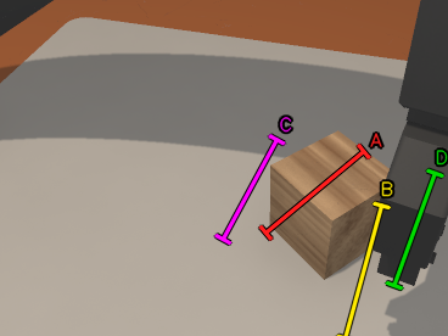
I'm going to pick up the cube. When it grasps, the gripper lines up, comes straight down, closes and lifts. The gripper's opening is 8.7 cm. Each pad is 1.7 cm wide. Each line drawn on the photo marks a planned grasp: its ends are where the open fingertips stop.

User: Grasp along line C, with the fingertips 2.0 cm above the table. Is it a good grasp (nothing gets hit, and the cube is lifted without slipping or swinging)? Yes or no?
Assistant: No
